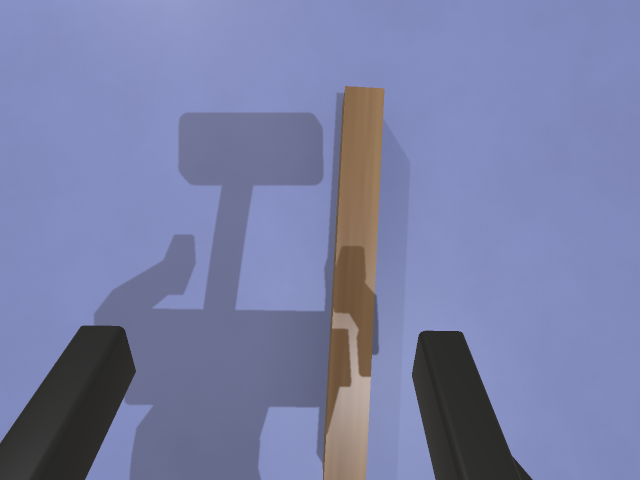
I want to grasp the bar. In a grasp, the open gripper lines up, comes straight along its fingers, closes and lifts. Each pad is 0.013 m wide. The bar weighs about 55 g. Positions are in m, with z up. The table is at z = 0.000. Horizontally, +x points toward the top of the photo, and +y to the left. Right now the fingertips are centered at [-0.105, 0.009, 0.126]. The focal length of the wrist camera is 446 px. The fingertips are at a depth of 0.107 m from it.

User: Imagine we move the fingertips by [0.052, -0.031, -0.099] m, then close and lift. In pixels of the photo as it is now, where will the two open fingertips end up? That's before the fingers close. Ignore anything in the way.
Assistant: [287, 201] and [432, 204]

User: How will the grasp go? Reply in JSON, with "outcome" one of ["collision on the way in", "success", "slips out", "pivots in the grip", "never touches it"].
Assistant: {"outcome": "success"}
